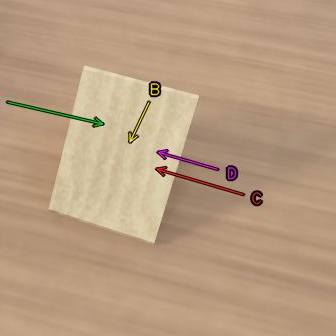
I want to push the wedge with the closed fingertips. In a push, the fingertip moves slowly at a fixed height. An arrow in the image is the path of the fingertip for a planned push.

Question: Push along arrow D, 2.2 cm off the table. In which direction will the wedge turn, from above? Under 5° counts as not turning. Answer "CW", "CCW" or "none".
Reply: none
